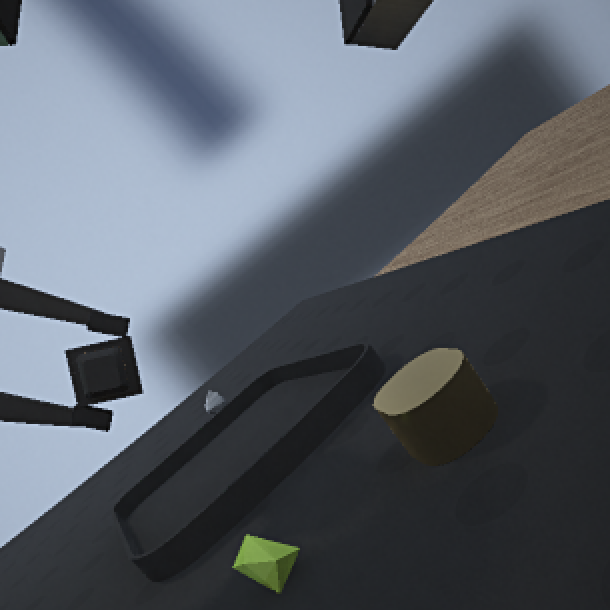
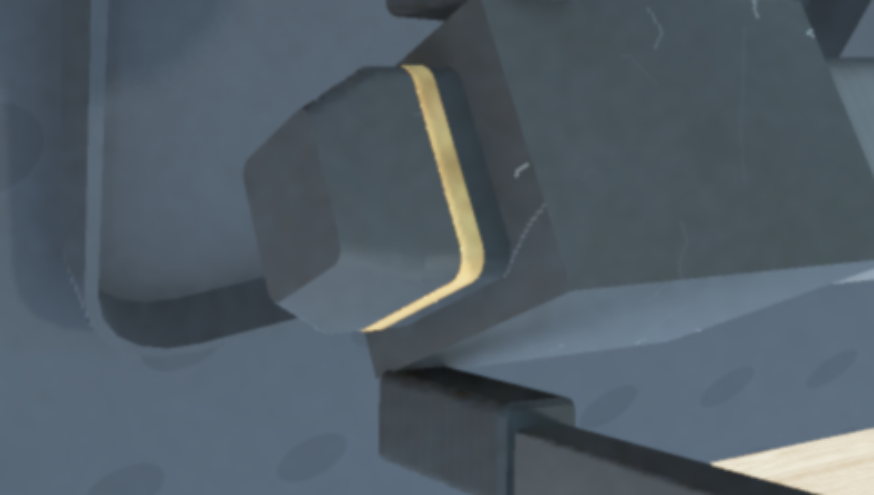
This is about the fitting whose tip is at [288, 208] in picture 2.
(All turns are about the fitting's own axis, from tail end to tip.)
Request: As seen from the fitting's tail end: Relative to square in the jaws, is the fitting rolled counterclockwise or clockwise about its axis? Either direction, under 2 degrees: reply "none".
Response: clockwise
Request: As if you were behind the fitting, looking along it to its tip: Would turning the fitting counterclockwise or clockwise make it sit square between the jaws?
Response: counterclockwise
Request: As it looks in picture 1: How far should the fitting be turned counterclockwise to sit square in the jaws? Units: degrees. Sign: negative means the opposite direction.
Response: -23
